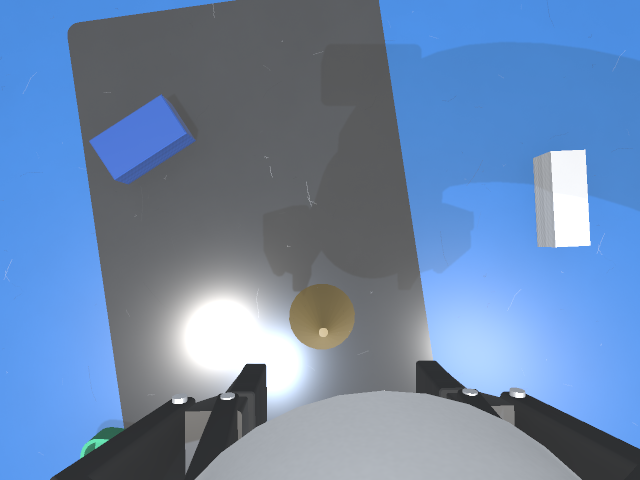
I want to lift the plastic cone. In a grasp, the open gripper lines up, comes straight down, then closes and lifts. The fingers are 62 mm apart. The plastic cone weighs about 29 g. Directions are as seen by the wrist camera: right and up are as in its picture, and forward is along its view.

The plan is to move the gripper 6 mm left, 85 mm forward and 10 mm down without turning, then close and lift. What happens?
It slips out as the fingers close.

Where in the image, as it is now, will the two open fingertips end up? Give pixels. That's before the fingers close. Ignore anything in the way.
(276, 355) and (373, 353)

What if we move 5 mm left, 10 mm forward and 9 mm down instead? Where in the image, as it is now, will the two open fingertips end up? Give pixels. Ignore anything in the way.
(259, 404) and (399, 401)

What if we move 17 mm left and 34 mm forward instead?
(242, 365) and (364, 363)

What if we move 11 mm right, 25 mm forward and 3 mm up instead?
(297, 365) and (425, 363)

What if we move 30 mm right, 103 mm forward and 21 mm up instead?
(331, 301) and (421, 299)
